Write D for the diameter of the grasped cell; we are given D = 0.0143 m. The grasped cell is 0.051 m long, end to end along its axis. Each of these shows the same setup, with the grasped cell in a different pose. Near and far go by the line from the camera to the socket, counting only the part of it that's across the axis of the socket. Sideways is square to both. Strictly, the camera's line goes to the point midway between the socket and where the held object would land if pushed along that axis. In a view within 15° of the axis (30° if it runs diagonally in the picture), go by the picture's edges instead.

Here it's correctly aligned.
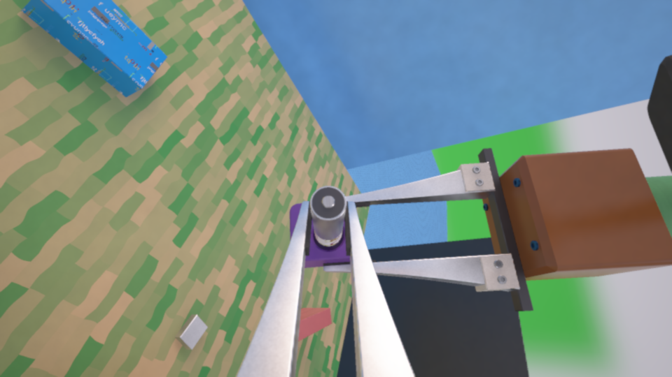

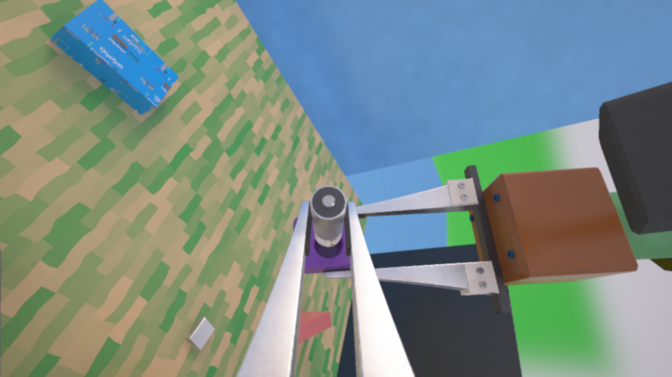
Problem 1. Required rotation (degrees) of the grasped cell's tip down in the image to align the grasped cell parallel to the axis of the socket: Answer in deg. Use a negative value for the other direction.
0
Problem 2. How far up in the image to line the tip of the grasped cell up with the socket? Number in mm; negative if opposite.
0.0
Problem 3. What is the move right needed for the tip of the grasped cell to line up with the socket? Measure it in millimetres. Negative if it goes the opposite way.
0.0
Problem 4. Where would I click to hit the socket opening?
[328, 244]

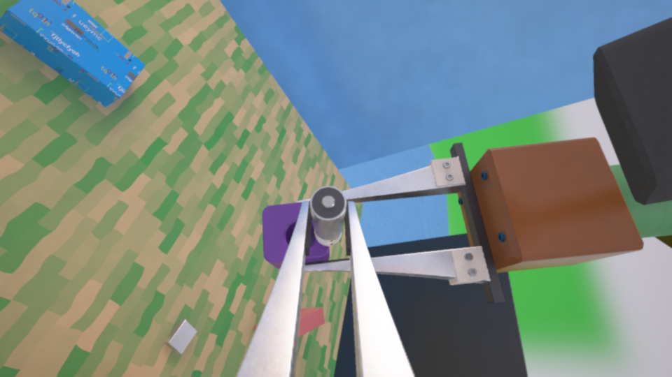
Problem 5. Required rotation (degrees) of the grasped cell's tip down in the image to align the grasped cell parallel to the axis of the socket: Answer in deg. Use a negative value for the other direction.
0
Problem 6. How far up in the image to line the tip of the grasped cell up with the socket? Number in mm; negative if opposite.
0.4
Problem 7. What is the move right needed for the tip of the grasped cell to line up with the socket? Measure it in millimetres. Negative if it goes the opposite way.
-15.4
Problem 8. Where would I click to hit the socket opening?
[300, 234]

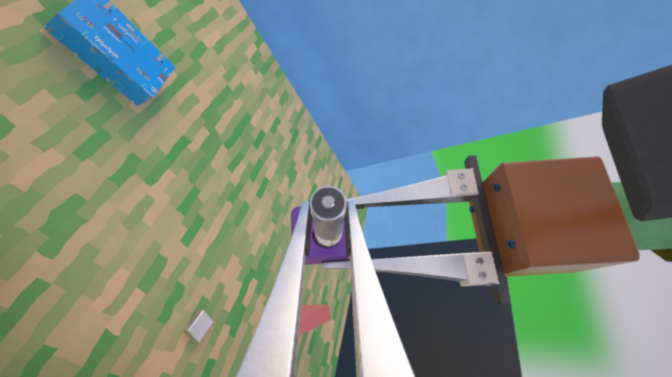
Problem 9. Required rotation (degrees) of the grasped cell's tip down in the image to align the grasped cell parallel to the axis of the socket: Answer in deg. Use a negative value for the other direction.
0
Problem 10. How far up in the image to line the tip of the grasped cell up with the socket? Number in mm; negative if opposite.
4.2
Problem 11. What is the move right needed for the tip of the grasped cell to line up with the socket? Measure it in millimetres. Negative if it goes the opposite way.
-1.5
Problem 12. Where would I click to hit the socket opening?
[326, 234]

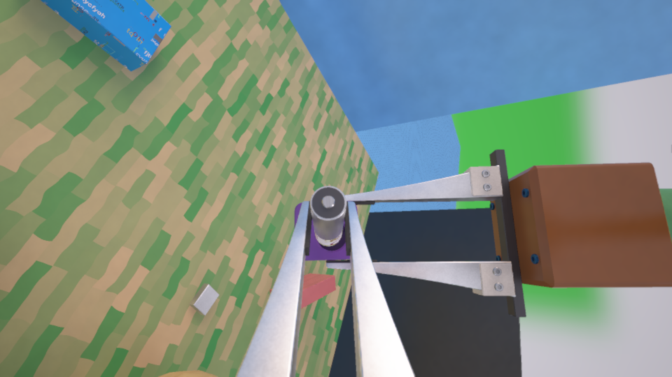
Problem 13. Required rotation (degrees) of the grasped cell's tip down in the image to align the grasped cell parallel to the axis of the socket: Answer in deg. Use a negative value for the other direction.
-9
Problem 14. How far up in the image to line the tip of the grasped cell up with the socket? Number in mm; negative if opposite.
-0.7
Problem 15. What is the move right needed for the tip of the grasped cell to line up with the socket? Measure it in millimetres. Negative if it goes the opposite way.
1.7
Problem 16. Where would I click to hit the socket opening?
[331, 235]

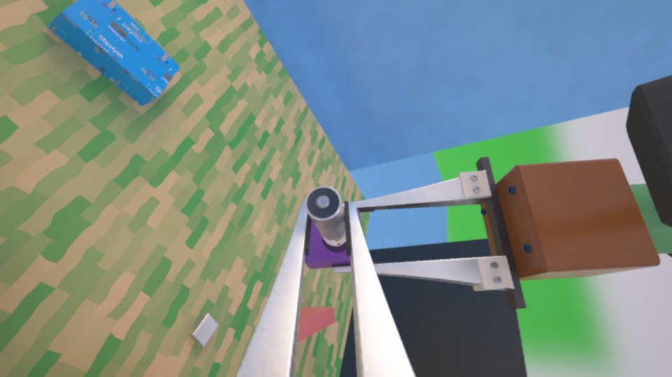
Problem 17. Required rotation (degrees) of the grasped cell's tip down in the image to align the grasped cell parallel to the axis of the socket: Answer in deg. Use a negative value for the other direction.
0
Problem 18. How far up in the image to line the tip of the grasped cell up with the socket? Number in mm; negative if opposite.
1.4
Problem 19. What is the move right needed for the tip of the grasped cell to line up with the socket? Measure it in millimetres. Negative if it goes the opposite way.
1.0
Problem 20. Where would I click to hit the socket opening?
[336, 238]

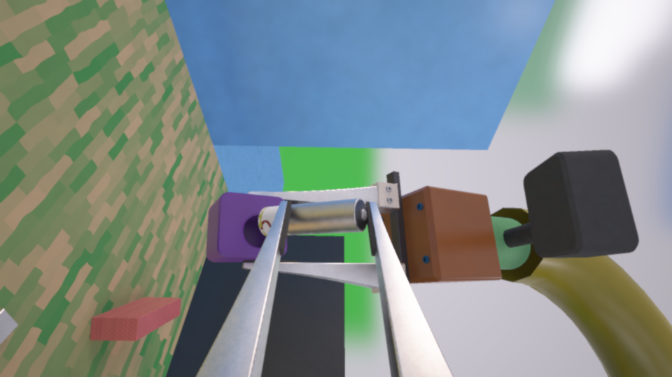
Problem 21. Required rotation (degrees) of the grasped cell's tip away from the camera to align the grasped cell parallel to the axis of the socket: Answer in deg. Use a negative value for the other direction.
26
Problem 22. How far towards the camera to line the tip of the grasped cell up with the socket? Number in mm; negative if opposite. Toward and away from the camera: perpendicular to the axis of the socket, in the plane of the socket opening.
1.7
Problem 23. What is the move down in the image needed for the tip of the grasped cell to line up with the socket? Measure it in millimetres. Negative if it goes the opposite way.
2.5
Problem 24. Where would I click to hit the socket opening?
[260, 230]

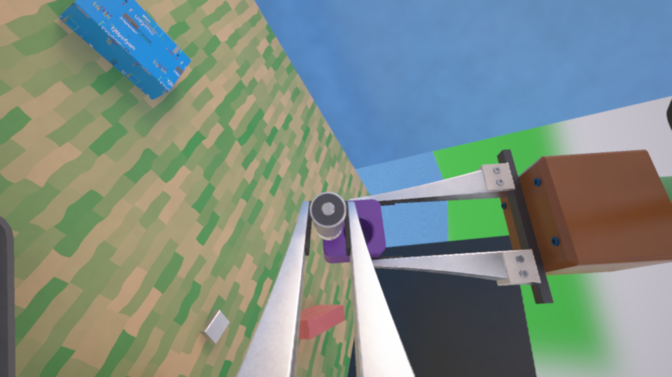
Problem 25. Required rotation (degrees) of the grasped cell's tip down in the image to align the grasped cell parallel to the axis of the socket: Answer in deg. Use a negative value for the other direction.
7
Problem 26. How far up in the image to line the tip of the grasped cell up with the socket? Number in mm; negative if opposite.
0.5
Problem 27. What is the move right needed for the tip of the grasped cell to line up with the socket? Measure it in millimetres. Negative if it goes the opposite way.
17.0
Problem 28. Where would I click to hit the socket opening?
[358, 231]
